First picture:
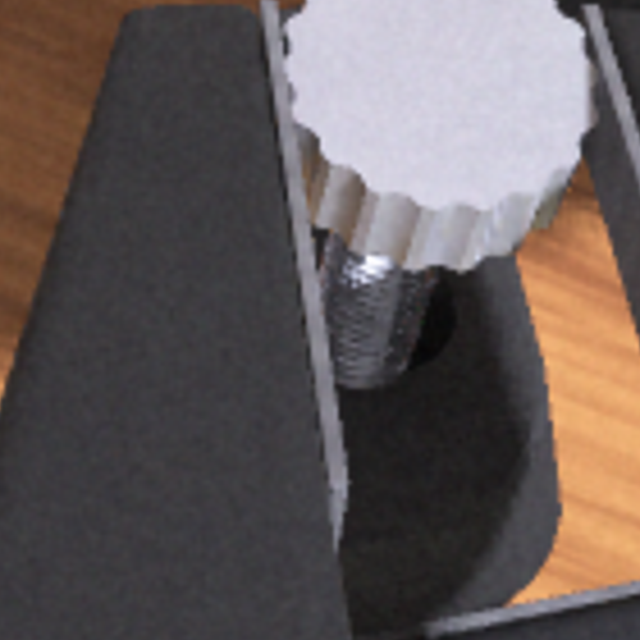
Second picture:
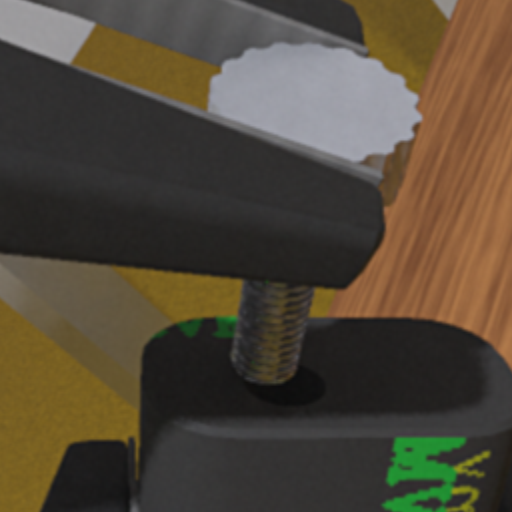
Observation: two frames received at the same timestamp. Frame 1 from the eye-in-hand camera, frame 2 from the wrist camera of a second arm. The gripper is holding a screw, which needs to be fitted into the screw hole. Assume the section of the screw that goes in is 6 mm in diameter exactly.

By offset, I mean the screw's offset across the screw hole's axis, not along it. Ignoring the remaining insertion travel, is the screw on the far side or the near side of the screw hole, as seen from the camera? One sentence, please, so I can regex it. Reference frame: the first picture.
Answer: It is on the near side.
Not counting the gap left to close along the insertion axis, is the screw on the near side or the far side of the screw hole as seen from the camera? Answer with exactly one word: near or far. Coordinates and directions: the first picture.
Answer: near
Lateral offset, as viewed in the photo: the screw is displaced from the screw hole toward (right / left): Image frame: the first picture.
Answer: Left
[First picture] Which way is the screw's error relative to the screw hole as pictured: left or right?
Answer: Left
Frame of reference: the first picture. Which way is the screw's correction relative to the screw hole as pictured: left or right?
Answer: Right
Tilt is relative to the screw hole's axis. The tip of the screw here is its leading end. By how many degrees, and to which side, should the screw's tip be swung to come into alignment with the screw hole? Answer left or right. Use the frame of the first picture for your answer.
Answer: 15 degrees, right
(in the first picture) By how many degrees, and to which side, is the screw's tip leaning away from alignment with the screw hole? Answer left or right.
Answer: 15 degrees, left
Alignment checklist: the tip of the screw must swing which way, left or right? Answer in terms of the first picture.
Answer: right
